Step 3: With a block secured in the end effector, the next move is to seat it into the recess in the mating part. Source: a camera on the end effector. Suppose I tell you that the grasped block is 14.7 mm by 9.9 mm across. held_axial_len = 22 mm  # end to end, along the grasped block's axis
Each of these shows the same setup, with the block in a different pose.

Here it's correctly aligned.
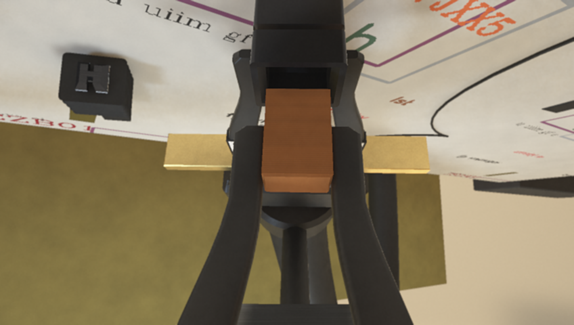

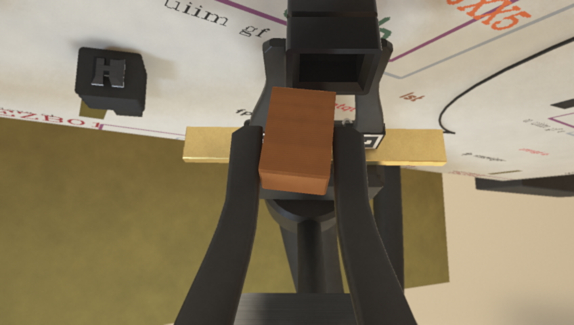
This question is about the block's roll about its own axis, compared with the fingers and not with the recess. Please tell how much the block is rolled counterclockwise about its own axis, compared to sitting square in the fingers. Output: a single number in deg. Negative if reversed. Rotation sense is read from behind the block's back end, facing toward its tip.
0

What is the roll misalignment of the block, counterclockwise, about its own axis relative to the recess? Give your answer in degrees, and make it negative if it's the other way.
0

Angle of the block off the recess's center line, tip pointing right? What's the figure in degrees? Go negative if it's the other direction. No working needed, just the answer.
6

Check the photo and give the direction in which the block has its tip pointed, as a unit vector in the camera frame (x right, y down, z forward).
[0.12, -0.90, 0.42]
